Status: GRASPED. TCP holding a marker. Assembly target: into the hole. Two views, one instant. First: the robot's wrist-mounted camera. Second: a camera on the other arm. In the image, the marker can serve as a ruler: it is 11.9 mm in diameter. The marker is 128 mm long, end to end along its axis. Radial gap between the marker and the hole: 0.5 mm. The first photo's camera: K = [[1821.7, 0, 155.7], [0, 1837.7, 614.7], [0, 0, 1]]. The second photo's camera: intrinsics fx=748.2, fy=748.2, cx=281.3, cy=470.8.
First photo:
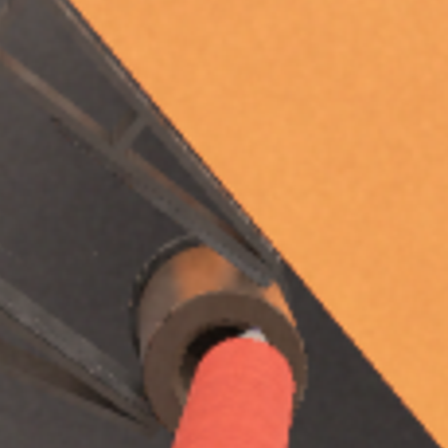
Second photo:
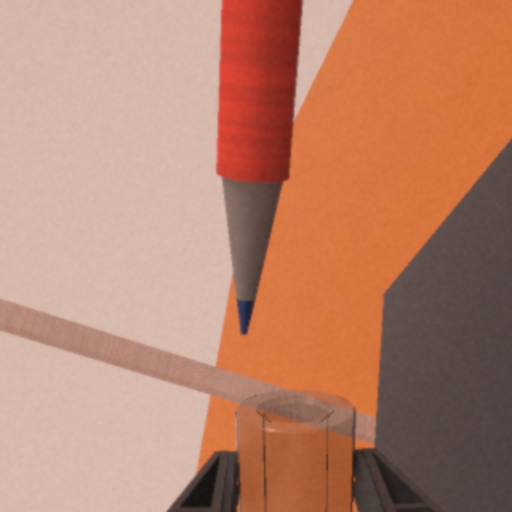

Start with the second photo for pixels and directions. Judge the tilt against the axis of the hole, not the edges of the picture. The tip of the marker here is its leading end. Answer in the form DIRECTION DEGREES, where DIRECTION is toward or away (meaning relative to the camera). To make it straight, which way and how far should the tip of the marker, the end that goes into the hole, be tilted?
toward 5.8

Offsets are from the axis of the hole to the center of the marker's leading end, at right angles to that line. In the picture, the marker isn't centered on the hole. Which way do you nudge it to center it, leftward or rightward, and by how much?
Rightward, 9.4 mm

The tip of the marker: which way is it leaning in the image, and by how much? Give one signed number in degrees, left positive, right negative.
5.0°

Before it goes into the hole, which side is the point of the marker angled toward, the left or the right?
It's angled toward the left.

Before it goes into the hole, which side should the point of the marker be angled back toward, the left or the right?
It should be angled back toward the right.

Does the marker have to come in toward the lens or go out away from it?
out

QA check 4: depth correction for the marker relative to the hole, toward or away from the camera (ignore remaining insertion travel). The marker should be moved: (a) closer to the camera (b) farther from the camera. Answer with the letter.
b

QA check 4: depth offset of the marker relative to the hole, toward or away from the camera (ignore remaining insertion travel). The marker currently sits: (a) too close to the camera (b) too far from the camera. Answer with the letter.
a
